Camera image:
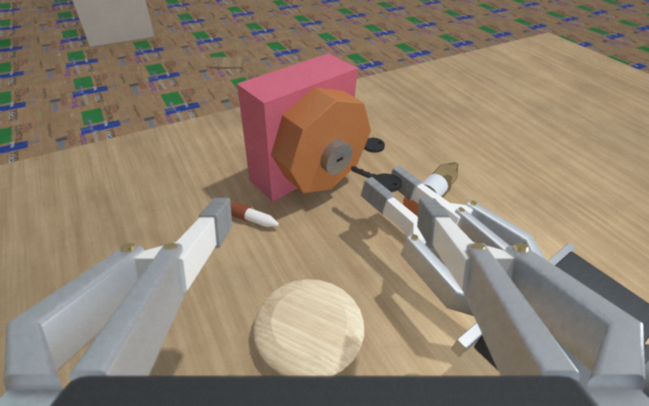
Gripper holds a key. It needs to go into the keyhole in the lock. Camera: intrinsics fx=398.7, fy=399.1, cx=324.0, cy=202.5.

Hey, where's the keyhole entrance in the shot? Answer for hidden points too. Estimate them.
[339, 159]
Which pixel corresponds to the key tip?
[351, 167]
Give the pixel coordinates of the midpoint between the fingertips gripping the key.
[380, 180]
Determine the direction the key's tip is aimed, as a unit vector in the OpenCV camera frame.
[-0.75, -0.38, 0.54]
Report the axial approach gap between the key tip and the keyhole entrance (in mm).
9.7
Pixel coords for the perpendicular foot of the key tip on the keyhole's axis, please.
[347, 165]
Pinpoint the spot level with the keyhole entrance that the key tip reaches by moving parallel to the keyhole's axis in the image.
[343, 161]
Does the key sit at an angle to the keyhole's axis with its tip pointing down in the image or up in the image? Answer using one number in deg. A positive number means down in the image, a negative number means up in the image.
11
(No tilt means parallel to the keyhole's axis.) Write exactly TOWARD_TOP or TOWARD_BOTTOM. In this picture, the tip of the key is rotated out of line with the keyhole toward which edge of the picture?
TOWARD_BOTTOM
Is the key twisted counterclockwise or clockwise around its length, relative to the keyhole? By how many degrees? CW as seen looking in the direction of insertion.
Unclear from this view: somewhere between 53 degrees clockwise and 1 degree counterclockwise. I'd look again from closer, or from another side.
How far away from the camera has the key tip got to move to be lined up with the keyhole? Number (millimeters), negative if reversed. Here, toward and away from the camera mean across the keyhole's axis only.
-6.1
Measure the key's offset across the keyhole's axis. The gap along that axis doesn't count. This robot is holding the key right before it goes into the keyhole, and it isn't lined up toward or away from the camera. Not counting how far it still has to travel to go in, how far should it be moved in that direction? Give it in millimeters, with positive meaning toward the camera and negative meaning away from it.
+6.1 mm
